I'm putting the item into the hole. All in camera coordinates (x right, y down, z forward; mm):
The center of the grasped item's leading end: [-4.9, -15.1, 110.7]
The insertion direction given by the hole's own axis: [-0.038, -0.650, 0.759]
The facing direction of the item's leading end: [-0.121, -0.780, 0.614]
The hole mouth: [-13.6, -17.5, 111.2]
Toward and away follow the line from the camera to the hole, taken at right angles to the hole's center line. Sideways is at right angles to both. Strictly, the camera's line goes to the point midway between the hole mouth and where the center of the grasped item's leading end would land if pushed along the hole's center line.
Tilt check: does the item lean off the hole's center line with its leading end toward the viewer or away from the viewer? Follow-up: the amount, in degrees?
11° toward

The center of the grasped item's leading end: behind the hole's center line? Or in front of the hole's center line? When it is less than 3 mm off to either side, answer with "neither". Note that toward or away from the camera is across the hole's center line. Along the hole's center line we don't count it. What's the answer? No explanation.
neither

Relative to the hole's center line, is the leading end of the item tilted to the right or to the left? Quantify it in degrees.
6° left

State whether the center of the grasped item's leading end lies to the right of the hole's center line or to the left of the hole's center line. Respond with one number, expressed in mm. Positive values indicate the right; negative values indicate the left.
+9
